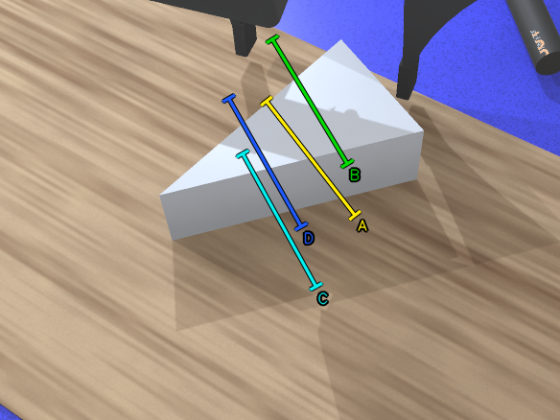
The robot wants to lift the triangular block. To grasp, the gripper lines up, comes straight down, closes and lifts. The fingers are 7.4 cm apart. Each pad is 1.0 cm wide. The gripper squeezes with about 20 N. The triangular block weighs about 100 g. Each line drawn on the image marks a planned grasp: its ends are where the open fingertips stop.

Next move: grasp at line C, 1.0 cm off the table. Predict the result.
It's held firmly, and lifts cleanly.
